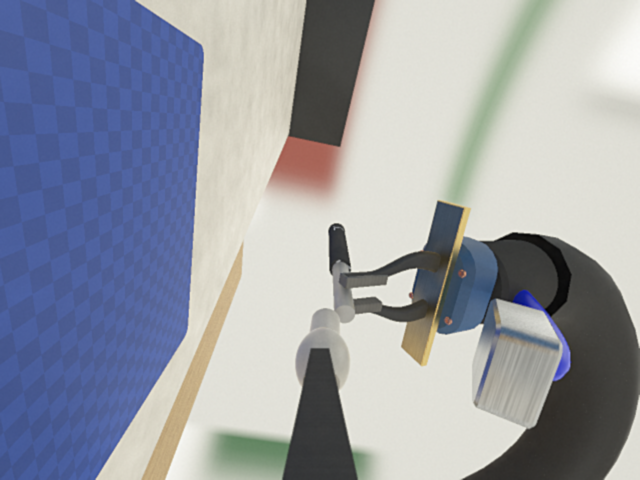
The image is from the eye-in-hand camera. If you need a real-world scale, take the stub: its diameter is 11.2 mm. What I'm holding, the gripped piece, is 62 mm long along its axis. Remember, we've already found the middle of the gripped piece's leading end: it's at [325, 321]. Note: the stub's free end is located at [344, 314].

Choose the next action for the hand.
Tilt the gripped piece's back end 6° away from the camera, pivoting on its leading end. Move the gripped piece 10 mm right and 3 mm towards the camera. Then guide it straight on.
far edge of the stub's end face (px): [344, 323]
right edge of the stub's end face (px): [355, 314]
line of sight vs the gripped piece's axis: 29°
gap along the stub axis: 1 mm
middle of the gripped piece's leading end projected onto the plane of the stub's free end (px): [325, 319]
